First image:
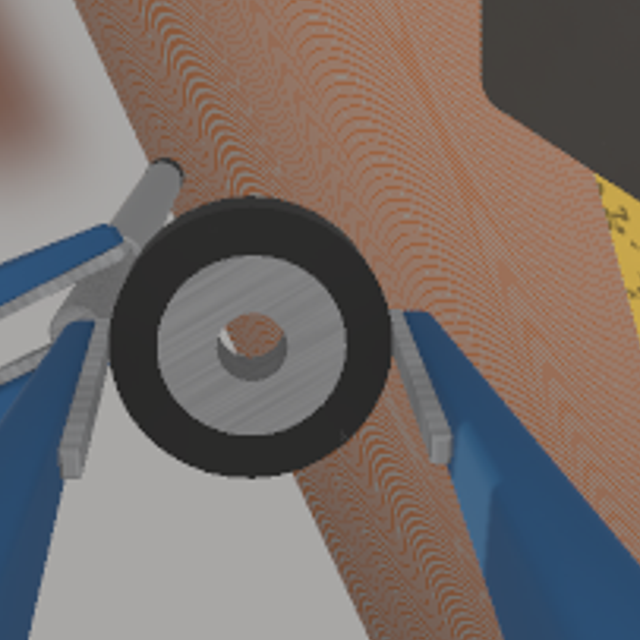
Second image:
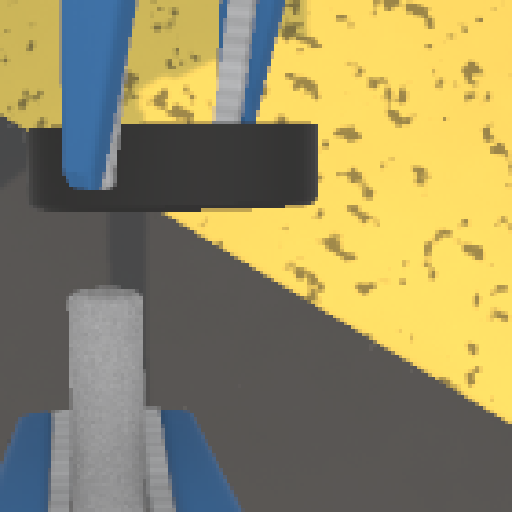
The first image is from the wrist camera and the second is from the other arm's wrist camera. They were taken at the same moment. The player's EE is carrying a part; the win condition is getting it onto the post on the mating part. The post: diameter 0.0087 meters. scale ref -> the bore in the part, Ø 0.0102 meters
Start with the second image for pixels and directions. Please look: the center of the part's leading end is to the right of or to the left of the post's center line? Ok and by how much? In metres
right, 0.0088 m
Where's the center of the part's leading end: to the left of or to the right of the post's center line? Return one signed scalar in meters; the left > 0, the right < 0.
-0.0088
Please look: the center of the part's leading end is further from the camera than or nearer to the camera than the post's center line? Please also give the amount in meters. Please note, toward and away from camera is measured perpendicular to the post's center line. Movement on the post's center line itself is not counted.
further, 0.0272 m
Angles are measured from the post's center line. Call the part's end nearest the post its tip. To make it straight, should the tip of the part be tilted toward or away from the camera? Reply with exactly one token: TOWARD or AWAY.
AWAY
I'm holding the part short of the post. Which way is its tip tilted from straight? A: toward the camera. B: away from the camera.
A
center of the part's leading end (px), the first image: (250, 325)
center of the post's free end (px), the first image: (75, 333)
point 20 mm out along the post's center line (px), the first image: (49, 379)
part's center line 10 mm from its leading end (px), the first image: (252, 346)
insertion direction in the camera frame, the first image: [-0.04, -0.26, 0.96]
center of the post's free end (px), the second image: (105, 292)
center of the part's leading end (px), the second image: (173, 206)
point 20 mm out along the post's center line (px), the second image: (102, 118)
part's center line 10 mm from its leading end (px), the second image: (172, 133)
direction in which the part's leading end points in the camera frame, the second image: [0.02, 0.99, 0.16]
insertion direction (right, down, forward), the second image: [0.00, 0.98, 0.20]
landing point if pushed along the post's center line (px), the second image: (173, 262)
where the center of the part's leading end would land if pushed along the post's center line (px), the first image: (251, 310)
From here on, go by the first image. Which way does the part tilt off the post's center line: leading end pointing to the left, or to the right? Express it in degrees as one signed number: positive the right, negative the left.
-1
